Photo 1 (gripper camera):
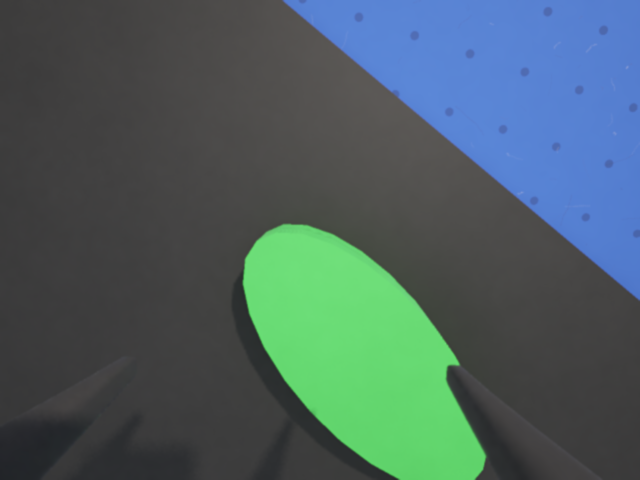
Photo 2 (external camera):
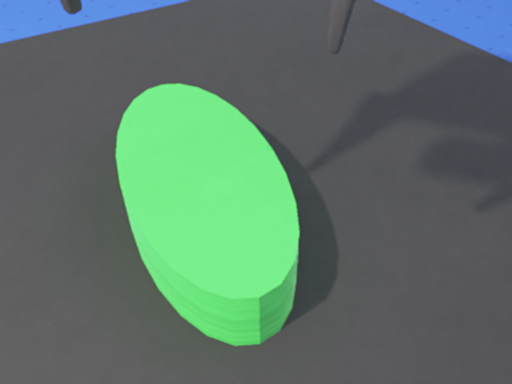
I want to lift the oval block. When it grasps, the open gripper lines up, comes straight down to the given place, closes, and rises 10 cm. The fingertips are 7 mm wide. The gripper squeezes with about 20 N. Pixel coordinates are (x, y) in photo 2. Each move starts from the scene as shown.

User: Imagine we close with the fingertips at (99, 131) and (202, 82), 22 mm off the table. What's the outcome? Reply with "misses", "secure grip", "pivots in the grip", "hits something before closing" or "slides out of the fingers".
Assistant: slides out of the fingers

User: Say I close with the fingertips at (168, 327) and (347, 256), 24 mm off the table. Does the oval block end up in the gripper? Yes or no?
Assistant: No
